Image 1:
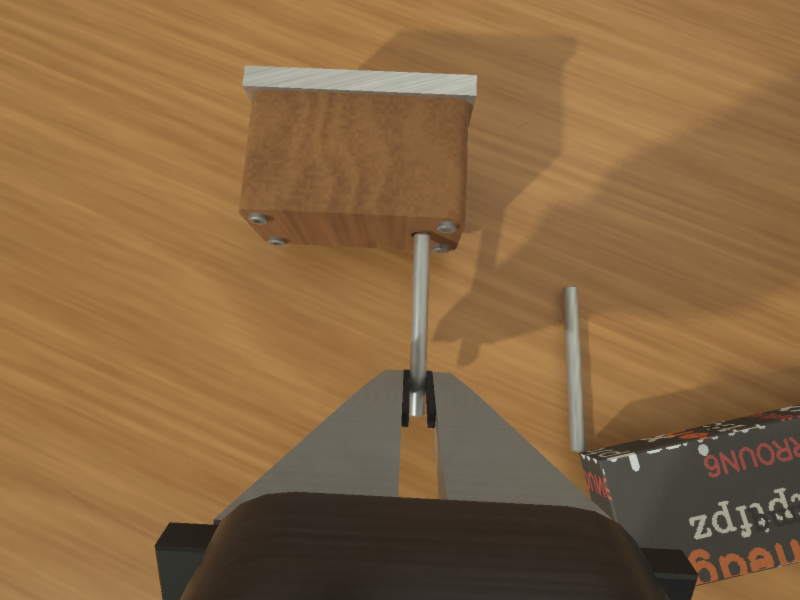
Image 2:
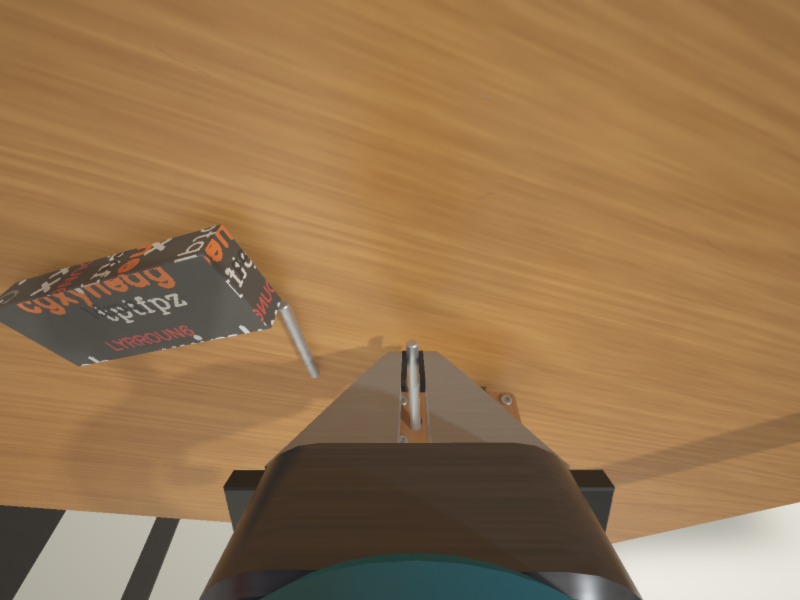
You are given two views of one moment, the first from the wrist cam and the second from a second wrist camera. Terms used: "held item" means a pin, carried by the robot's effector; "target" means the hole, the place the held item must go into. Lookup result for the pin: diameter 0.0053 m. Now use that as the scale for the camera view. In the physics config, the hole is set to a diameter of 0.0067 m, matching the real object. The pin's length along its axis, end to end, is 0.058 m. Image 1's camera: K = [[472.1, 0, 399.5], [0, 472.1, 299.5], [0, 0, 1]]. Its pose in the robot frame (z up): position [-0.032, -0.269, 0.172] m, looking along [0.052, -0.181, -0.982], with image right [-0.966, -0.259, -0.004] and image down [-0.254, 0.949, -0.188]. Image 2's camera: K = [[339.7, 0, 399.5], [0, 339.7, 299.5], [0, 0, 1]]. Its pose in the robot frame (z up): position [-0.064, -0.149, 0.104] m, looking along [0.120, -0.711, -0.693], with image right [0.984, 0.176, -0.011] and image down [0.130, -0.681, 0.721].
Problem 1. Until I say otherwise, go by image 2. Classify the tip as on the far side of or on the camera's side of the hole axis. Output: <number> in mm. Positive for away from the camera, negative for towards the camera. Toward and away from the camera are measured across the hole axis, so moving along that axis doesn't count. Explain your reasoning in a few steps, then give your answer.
Image 2: tip at (415, 426), hole at (415, 421)
Image 1: tip at (422, 233), hole at (421, 235)
Let g be the gap along the axis, d the offset away from image 2's camera, and s the offset to the right in image 2
s ≈ -0.3 mm
In image 2 it looks -2.7 mm out along the axis: 0.41 g + 0.91 d = -2.7
In image 1 it looks -0.5 mm out along the axis: 0.95 g + 0.32 d - 0.01 s = -0.5
Solving: g = 0.6 mm, d = -3.2 mm
Answer: -3.2

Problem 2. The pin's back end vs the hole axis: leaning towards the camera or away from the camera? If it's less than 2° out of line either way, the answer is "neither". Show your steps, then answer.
If it were straight, the pin would be seen about 23° from end-on
It's seen about 35° from end-on
Its back end leans 35 - 23 = 12° away from the camera, so its tip points towards the camera
Answer: away

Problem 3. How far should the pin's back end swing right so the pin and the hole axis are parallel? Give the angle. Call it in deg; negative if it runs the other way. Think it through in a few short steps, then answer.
Tip at (415, 426)
50 mm back along its center line: (412, 356)
If it were straight, that would be at (414, 375)
The difference has a component of 2.3 px left
At about 2.35 px/mm, that's 2.3 / 2.35 = 1.0 mm
Its back end leans asin(1.0 / 50) = 1° that way, so its tip points right
Answer: 1
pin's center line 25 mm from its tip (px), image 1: (419, 312)
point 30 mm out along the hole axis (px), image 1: (417, 327)
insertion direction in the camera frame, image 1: [0.05, -0.98, 0.19]
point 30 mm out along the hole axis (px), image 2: (415, 392)
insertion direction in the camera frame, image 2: [0.04, 0.69, 0.72]
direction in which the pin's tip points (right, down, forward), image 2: [0.05, 0.83, 0.56]
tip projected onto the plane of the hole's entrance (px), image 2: (415, 427)
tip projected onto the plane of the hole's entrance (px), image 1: (422, 231)
